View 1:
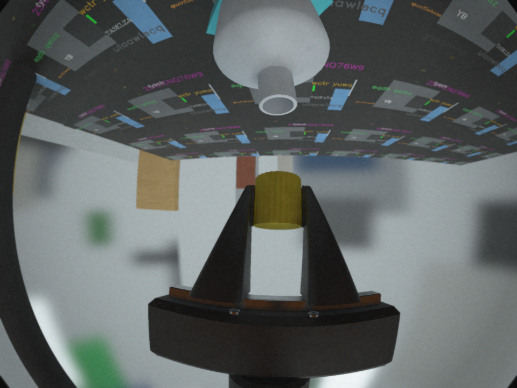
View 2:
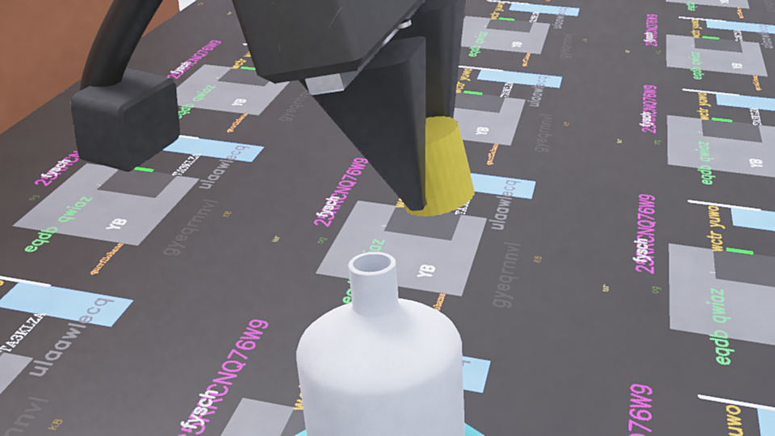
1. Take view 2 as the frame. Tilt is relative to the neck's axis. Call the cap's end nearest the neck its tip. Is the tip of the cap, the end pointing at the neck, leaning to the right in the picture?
Yes
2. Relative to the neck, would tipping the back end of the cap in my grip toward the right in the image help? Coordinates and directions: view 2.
Yes
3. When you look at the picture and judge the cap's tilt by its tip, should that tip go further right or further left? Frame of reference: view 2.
The tip should go further left.
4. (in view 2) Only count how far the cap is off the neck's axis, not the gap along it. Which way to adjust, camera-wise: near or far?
Far.
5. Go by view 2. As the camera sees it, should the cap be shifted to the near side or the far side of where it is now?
the far side
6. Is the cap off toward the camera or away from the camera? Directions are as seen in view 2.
toward the camera
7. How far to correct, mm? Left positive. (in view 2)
25.3 mm
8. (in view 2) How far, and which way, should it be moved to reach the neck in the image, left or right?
25.3 mm left
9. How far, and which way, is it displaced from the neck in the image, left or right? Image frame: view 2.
25.3 mm right
